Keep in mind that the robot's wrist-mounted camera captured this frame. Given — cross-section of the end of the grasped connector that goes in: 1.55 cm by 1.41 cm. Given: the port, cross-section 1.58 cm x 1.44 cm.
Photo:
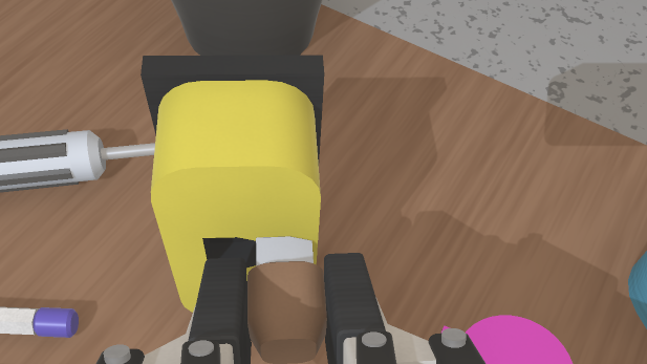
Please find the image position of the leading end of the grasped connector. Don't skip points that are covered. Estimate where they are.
(284,252)

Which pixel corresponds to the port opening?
(233,254)

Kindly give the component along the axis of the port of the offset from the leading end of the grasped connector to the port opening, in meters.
0.000 m

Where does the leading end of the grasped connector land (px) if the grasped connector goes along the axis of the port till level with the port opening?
(284,251)

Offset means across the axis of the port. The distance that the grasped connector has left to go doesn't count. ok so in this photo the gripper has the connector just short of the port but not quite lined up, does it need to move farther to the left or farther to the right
farther to the left

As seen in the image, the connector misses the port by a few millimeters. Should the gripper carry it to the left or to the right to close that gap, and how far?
To the left, 13 mm
